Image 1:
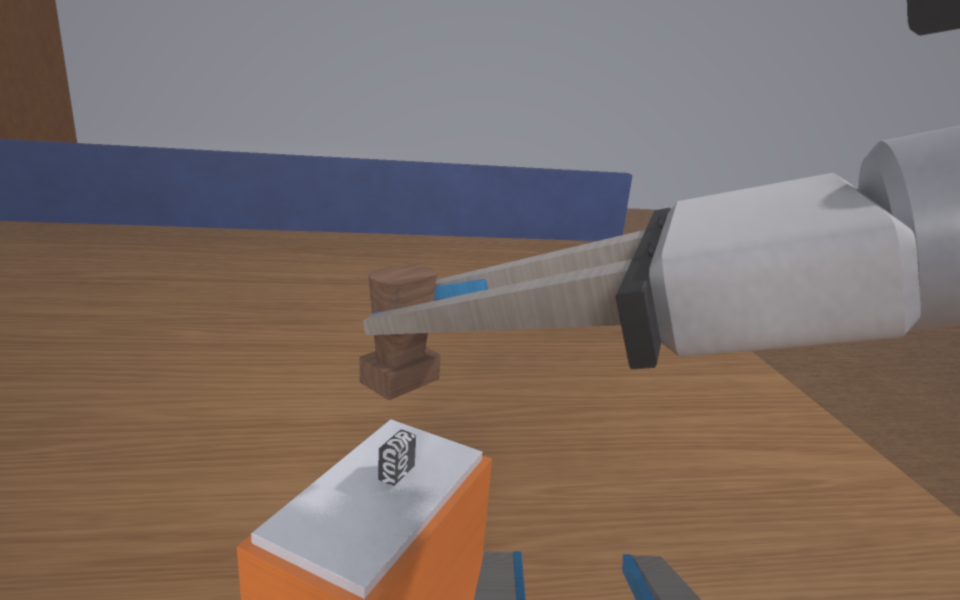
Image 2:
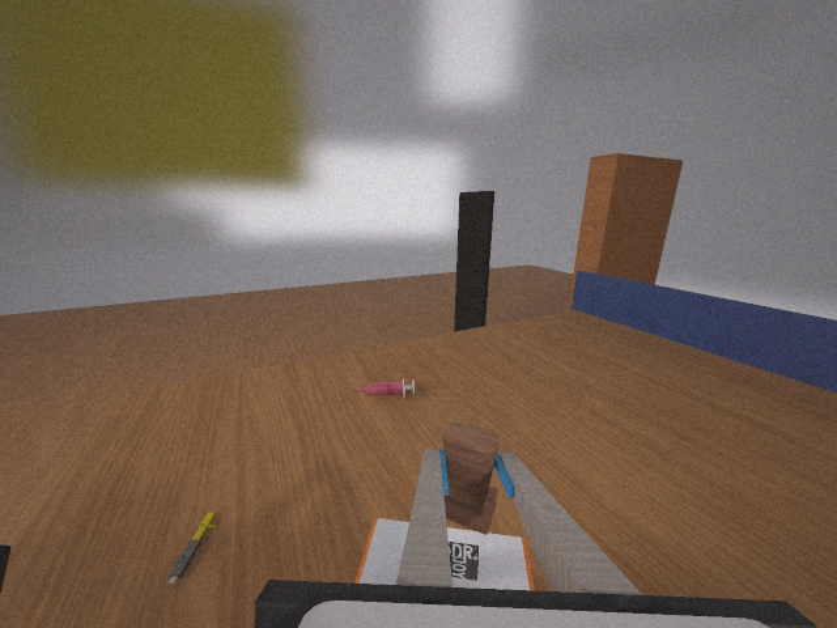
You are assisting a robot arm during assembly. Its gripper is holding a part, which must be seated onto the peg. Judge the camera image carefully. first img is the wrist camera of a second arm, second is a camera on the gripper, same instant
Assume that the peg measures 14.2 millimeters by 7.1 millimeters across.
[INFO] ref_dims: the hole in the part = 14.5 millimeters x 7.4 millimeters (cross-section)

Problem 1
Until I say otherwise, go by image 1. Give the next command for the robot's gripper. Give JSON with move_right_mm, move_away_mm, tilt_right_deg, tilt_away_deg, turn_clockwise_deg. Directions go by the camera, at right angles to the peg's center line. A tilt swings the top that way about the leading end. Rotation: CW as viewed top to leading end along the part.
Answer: {"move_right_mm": 0.0, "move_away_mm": 0.0, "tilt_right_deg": 0, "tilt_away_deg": 0, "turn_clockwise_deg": -17}
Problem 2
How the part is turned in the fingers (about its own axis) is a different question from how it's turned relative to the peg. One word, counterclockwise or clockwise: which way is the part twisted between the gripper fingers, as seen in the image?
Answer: clockwise
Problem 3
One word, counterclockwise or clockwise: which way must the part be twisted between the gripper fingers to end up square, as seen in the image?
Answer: counterclockwise
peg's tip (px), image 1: (397, 437)
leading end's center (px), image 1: (399, 380)
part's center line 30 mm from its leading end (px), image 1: (402, 301)
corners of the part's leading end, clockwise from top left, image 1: (357, 382), (410, 362), (440, 379), (388, 401)
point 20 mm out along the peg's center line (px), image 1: (399, 389)
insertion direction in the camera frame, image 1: [-0.08, 0.93, 0.36]
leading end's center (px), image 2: (466, 509)
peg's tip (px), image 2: (463, 547)
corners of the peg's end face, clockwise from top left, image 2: (452, 542), (475, 545), (475, 553), (452, 549)
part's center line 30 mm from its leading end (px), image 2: (469, 455)
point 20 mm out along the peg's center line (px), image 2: (465, 515)
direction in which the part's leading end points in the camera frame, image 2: [0.00, 0.95, 0.31]
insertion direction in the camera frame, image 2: [0.00, 0.95, 0.31]
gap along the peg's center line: 23.4 mm
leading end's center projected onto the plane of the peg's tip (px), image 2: (463, 547)
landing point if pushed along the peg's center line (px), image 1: (397, 437)
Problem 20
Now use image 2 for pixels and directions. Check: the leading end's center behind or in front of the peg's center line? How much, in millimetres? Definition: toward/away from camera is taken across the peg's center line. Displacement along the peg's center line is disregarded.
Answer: 0.0 mm
